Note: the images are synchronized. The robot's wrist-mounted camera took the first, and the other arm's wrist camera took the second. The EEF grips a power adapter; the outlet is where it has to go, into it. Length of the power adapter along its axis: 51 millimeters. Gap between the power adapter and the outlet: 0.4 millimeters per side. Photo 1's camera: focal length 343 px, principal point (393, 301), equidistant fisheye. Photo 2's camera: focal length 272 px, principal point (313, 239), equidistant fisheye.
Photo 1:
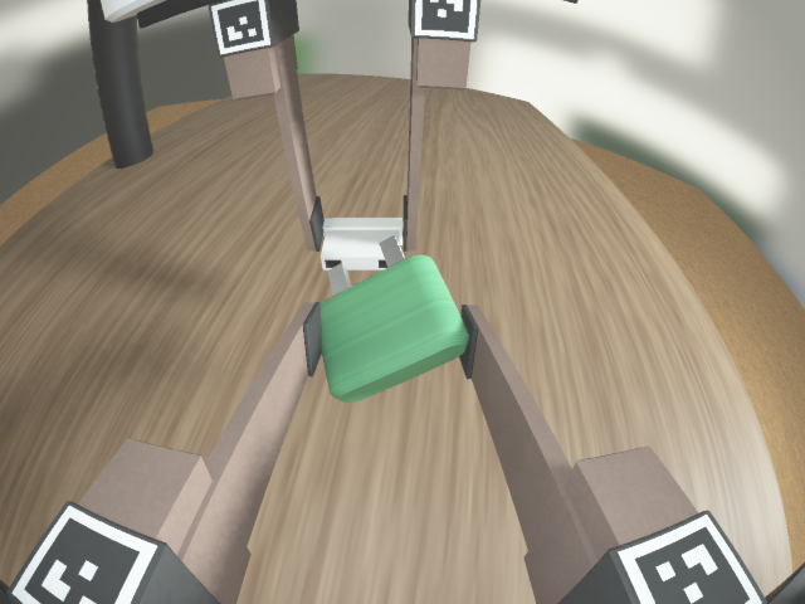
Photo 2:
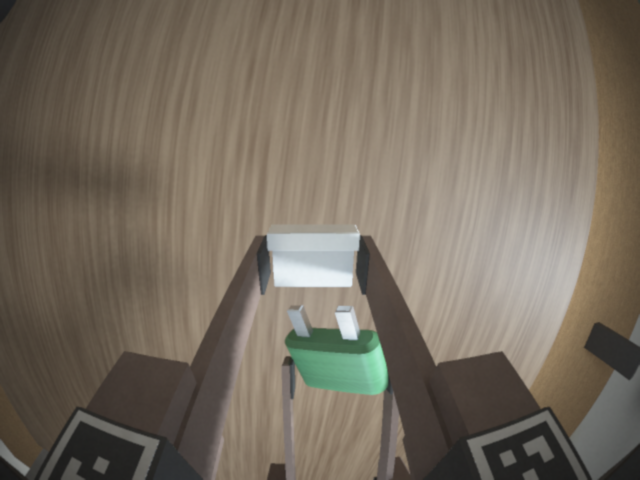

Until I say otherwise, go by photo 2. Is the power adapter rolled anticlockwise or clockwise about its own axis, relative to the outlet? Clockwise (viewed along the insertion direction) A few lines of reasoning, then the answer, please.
Across its tip, its midline runs from (288, 307) to (351, 308)
Matched to the outlet, that would run from (284, 315) to (352, 299)
So it's rolled about 23° anticlockwise
Answer: anticlockwise
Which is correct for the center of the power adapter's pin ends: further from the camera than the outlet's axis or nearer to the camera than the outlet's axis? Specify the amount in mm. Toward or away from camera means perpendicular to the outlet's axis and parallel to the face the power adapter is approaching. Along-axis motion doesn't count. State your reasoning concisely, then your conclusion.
Photo 2: tip at (318, 308), outlet at (313, 281)
Photo 1: tip at (362, 255), outlet at (360, 263)
Let g be the gap along the axis, d the offset away from photo 2's camera, and s the offset to the right in photo 2
s ≈ 2.1 mm
In photo 2 it looks 10.6 mm out along the axis: 0.87 g - 0.5 d + 0.01 s = 10.6
In photo 1 it looks -3.2 mm out along the axis: 0.72 g + 0.68 d - 0.11 s = -3.2
Solving: g = 6.0 mm, d = -10.7 mm
Answer: 10.7 mm nearer
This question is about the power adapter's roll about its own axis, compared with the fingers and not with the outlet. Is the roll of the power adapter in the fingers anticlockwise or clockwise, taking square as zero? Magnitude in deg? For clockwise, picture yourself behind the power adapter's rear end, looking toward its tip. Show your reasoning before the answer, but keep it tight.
Across its tip, its midline runs from (288, 307) to (351, 308)
Square in the fingers, that would run from (284, 315) to (352, 299)
So it's rolled about 24° anticlockwise
Answer: 24° anticlockwise
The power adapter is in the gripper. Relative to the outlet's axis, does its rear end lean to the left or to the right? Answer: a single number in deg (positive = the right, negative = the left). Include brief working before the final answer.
Tip at (318, 308)
50 mm back along its center line: (345, 382)
If it were straight, that would be at (317, 385)
The difference has a component of 27.9 px to the right
At about 1.97 px/mm, that's 27.9 / 1.97 = 14.2 mm
Its rear end leans asin(14.2 / 50) = 16° that way, so its tip points to the left
Answer: 16
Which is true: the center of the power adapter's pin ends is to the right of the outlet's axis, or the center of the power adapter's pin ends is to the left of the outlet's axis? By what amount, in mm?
2.1 mm right
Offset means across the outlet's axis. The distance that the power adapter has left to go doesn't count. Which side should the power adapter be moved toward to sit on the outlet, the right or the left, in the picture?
left
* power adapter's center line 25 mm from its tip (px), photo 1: (378, 307)
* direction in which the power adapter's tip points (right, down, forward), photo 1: [-0.27, -0.76, 0.58]
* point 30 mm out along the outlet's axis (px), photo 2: (313, 335)
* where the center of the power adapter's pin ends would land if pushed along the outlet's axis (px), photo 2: (318, 295)
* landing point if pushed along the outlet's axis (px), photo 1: (363, 244)
